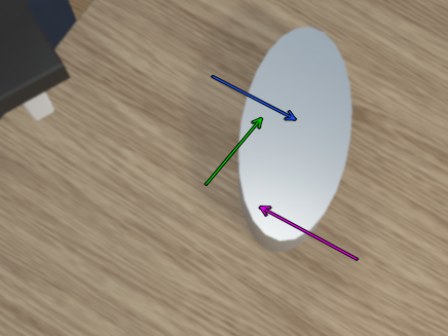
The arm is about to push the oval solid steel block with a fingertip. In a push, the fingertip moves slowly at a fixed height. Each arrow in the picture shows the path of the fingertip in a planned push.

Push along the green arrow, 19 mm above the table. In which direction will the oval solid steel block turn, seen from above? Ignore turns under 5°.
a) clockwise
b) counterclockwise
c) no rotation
a
